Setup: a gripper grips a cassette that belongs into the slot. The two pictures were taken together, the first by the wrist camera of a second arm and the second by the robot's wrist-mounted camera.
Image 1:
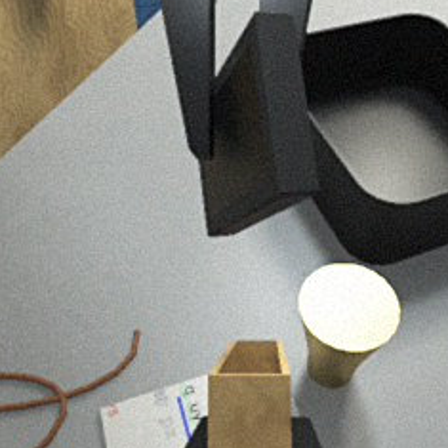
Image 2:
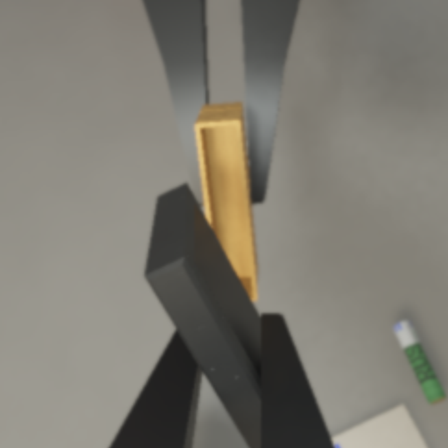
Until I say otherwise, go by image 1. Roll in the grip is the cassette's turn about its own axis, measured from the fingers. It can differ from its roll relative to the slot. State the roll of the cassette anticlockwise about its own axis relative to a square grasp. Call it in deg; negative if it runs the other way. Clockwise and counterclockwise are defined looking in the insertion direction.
25

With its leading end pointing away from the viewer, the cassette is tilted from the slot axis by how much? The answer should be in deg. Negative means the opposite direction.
0

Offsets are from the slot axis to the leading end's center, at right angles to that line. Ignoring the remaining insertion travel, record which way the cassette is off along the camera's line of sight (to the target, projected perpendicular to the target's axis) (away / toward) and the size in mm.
Away, 2.6 mm

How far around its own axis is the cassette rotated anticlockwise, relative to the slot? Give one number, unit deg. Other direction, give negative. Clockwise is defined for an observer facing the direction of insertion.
20

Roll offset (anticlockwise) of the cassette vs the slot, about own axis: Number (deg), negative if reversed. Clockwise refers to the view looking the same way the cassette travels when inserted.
20
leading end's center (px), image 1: [252, 220]
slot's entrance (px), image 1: [254, 352]
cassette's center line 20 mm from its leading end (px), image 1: [242, 140]
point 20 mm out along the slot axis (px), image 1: [253, 264]
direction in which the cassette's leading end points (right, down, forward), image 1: [0.13, 0.98, -0.14]
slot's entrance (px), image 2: [227, 216]
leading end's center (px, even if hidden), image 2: [222, 277]
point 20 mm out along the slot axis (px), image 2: [223, 248]
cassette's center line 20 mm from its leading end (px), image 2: [227, 325]
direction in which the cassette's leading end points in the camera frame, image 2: [-0.07, -0.28, 0.96]
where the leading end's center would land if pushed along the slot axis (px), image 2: [229, 224]
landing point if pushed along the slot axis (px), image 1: [253, 351]

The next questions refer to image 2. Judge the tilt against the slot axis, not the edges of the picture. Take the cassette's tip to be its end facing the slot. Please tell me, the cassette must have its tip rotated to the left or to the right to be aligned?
To the right.

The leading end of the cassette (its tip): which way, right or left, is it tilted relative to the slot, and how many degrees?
Left, 7°
